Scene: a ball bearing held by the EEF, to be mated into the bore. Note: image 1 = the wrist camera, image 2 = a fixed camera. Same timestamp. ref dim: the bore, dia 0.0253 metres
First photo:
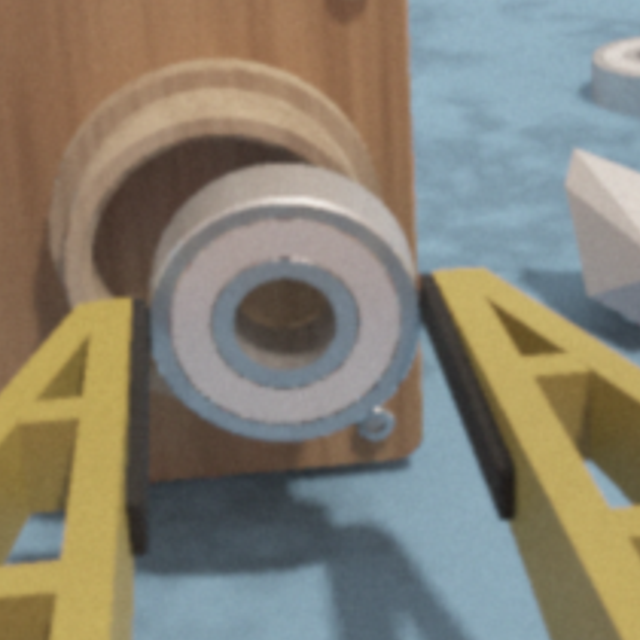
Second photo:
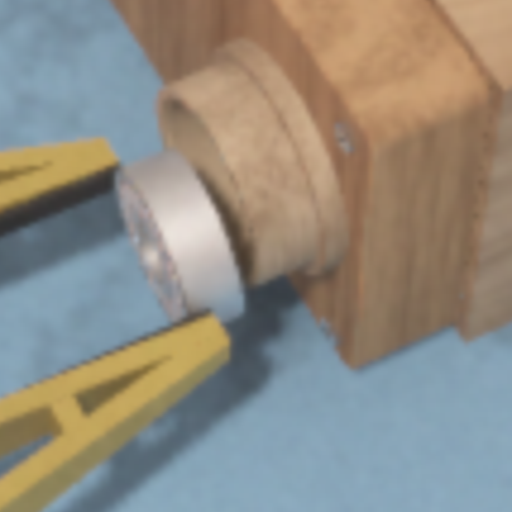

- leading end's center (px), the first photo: x=282, y=284
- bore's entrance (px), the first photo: x=221, y=264
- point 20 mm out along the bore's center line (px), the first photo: x=231, y=359
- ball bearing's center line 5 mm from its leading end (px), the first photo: x=284, y=309
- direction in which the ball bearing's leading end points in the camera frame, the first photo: [-0.01, -0.37, 0.93]
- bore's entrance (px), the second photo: x=206, y=187
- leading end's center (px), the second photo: x=205, y=232
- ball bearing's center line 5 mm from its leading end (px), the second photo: x=171, y=245
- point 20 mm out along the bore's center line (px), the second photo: x=75, y=245
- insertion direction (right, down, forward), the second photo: [0.89, -0.38, 0.23]
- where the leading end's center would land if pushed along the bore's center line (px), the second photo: x=226, y=222
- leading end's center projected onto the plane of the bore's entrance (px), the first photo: x=280, y=270
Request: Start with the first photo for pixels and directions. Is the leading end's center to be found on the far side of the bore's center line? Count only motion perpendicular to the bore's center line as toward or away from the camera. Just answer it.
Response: yes
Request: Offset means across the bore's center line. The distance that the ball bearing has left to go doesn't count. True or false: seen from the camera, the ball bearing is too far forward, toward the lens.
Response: False
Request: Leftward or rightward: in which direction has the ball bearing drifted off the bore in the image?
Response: Rightward
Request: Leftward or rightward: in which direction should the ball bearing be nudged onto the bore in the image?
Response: Leftward
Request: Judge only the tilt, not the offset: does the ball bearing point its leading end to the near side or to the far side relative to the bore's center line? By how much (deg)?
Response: near side, 2 degrees
